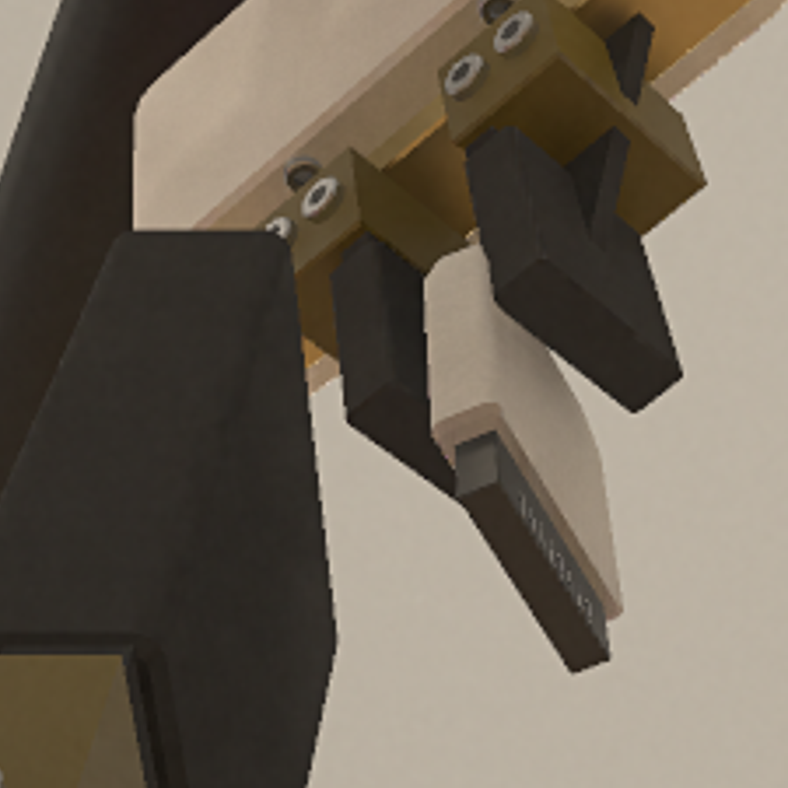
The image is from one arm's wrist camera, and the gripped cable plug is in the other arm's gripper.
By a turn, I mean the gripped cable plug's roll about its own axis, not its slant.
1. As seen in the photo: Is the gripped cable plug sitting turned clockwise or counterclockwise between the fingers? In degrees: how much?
clockwise, 18°
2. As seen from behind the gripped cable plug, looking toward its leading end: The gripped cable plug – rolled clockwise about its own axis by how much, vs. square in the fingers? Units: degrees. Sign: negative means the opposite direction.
-18
